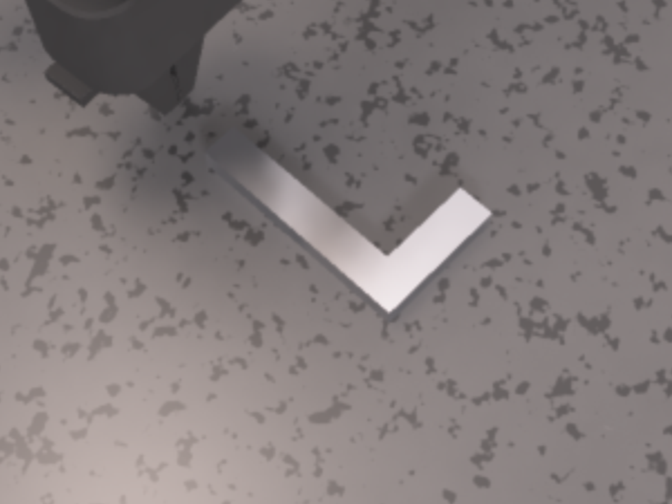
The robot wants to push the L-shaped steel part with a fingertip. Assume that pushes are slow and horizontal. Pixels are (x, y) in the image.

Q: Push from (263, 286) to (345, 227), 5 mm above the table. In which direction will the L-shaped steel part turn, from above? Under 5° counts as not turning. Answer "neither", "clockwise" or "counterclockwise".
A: neither
